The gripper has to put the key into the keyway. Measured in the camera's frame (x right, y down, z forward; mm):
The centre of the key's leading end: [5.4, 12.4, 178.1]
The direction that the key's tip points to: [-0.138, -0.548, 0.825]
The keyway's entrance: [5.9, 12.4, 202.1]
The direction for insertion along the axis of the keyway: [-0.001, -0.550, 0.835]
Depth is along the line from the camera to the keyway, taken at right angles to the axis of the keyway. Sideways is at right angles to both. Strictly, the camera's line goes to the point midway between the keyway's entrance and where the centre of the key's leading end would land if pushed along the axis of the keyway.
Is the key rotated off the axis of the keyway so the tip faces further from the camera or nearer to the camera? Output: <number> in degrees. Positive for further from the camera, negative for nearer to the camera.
-1

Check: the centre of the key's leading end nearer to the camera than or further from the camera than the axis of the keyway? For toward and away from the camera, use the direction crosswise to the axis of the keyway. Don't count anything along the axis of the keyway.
Nearer

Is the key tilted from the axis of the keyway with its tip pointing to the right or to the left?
Left
